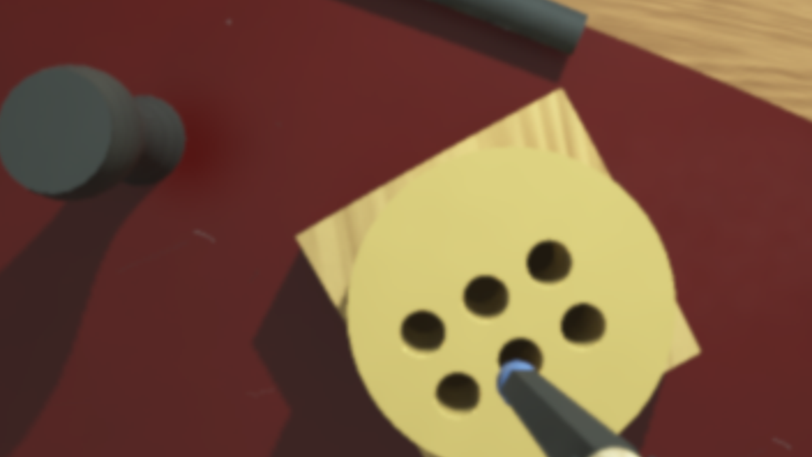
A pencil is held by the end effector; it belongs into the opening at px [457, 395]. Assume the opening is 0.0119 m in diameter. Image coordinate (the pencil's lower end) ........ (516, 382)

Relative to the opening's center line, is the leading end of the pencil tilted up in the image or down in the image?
down
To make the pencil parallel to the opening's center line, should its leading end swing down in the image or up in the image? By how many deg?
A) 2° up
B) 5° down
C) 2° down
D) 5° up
D
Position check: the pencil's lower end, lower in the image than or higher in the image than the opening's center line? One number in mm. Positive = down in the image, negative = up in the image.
-12.3
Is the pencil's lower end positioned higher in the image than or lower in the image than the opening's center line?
higher
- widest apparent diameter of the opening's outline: 45 px
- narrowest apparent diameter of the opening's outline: 44 px
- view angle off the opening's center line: 12°
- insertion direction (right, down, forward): [0.00, -0.23, 0.97]
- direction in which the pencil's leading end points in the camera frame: [-0.02, -0.14, 0.99]
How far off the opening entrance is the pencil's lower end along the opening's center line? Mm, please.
Unclear from nearly end-on: roughly 29 to 57 mm. A look from the side would help.
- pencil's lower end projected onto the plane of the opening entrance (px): (503, 349)
